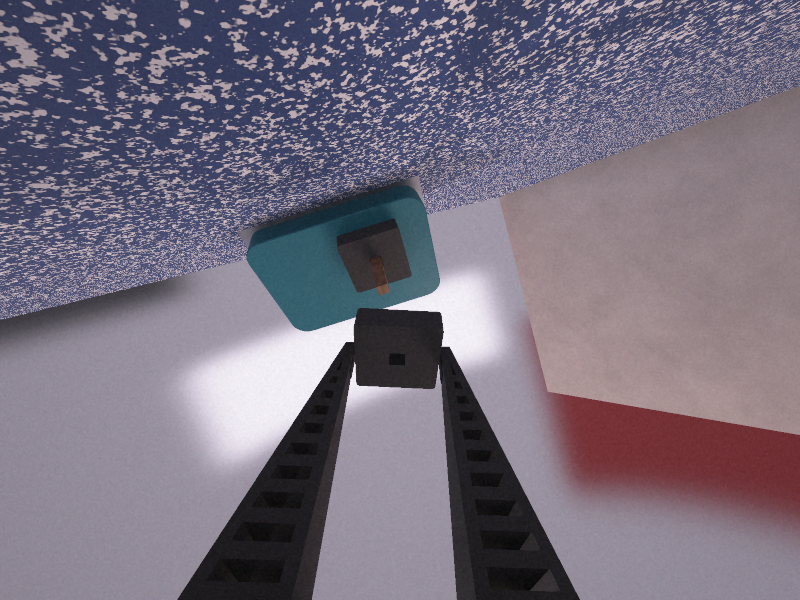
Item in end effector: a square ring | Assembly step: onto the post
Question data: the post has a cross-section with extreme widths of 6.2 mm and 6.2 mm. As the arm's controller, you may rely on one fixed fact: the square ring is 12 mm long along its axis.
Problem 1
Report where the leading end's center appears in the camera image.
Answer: (398, 341)

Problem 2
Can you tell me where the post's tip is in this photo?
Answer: (383, 289)

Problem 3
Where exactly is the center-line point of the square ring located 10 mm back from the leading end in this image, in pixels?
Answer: (397, 356)

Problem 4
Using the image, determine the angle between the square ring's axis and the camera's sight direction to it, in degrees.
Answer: 42°

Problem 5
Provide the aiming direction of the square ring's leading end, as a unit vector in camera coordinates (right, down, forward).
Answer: [0.01, -0.57, 0.82]

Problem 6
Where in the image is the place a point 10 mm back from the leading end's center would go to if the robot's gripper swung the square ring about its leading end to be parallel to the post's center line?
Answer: (402, 358)

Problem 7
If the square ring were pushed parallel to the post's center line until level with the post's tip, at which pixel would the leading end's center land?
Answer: (386, 292)

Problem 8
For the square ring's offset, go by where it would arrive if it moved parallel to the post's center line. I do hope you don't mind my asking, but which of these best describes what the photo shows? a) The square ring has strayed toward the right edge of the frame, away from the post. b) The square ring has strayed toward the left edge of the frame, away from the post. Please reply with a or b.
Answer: a

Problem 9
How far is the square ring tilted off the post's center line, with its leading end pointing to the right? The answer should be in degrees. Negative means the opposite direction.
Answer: 11

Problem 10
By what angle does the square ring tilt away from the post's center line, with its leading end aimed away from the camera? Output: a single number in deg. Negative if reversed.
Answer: 9

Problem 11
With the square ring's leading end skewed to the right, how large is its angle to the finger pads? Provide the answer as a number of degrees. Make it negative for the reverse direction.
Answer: 0

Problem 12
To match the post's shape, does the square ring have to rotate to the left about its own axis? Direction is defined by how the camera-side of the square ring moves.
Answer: Yes

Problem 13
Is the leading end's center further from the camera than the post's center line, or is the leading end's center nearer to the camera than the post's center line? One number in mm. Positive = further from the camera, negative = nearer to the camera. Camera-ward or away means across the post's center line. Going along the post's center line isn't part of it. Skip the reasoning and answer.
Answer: 2

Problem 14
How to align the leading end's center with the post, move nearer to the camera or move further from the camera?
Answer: Nearer
